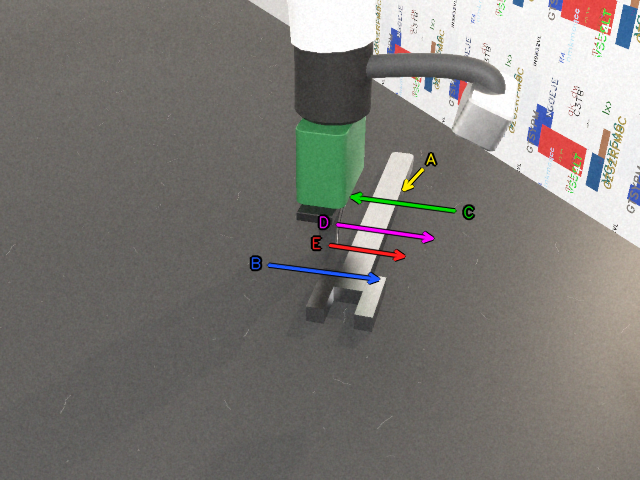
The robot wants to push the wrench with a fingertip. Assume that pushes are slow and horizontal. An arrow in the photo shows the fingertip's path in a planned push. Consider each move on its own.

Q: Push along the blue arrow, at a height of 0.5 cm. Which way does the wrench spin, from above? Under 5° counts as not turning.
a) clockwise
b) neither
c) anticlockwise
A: c

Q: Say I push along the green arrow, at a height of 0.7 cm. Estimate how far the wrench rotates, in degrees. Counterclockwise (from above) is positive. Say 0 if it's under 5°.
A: 20

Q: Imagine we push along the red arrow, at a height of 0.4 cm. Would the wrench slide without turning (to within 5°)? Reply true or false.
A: false
